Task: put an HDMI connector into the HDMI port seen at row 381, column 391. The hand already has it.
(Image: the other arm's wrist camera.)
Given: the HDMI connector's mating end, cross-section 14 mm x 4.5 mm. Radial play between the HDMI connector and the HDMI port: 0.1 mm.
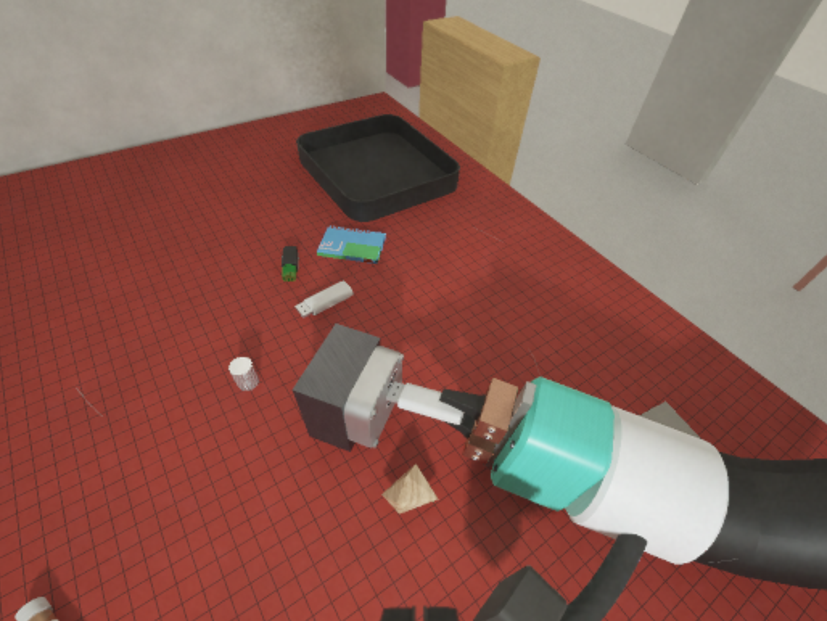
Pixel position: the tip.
[390, 391]
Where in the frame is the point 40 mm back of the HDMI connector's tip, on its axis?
[447, 407]
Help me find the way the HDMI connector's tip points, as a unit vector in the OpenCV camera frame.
[-0.94, -0.23, 0.25]
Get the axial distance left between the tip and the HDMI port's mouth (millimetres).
0.4 mm
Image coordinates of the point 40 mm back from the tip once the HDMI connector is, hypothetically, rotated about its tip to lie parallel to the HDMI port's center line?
[447, 411]
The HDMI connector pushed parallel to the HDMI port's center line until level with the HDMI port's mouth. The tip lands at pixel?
[389, 391]
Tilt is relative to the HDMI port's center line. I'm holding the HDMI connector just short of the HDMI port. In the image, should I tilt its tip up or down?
Up
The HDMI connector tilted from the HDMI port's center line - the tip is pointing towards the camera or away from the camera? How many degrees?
away, 6°
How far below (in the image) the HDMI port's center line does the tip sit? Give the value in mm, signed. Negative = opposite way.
6.4
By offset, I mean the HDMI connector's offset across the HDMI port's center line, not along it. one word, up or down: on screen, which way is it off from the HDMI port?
down
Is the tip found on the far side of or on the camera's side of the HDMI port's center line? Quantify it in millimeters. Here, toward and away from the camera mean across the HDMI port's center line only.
Unclear from this view: probably between 2.0 mm to the camera's side and 20.0 mm to the far side. I'd look again from closer, or from another side.
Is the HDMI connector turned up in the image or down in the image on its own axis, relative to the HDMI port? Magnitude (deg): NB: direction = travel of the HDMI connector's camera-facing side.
Hard to tell from this view: somewhere between 16° up and 20° down. I'd look again from closer, or from another side.
